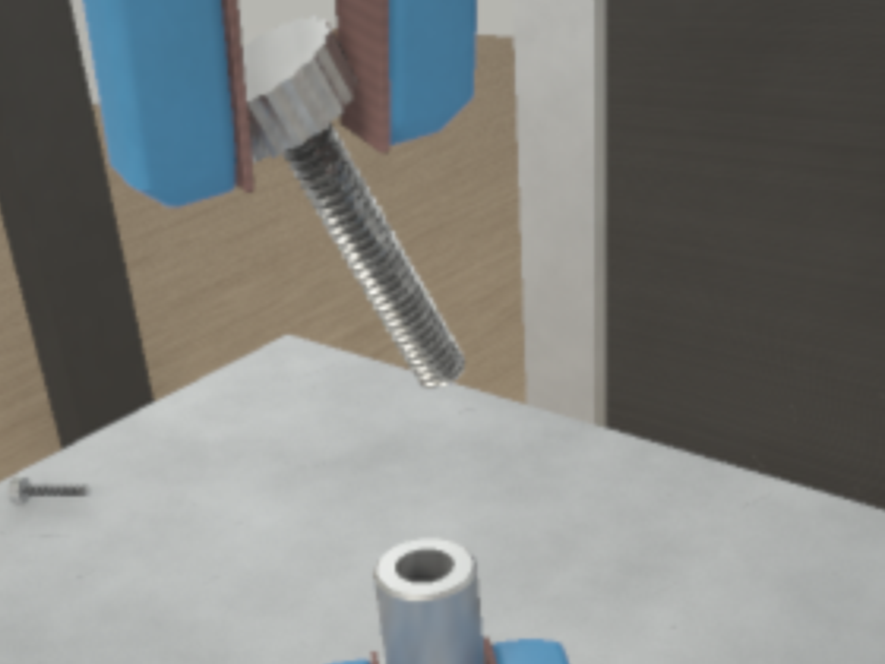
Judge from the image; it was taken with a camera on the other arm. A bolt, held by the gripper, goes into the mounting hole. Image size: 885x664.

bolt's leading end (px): [442, 372]
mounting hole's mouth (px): [424, 565]
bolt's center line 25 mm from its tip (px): [285, 102]
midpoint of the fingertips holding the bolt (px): [299, 156]
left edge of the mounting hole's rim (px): [394, 568]
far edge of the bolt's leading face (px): [439, 357]
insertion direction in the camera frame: [0.15, 0.86, 0.49]
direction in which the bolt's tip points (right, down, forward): [0.48, 0.65, 0.58]
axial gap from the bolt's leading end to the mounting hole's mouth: 20.0 mm
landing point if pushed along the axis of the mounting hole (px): [462, 582]
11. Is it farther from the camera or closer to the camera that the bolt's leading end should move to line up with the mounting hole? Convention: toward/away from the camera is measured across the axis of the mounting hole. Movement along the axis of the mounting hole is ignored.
farther
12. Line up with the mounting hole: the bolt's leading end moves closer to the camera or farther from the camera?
farther
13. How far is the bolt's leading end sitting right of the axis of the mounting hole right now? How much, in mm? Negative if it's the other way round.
+3.1
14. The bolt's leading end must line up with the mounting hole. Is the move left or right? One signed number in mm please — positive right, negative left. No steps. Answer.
-3.1
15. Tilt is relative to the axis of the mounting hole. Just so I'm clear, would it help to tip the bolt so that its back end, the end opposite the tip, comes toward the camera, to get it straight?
No
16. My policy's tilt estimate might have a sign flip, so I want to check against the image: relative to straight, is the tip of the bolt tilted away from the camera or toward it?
The tip is tilted away from the camera.
